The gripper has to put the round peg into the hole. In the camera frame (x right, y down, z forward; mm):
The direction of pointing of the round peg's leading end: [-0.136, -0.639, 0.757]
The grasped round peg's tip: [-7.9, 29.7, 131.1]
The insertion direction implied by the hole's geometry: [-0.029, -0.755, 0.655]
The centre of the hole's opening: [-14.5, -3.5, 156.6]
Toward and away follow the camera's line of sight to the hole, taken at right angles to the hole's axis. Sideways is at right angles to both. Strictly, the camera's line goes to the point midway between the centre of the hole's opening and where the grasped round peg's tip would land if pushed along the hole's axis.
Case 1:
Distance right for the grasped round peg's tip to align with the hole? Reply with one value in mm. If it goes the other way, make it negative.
-5.6

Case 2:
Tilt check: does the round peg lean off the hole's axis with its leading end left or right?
Left

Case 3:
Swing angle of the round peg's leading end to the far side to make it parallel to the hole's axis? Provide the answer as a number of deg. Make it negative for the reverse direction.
-9.3

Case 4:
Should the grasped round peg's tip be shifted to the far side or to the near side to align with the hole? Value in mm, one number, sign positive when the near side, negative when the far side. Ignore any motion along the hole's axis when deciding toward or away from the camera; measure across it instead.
2.1
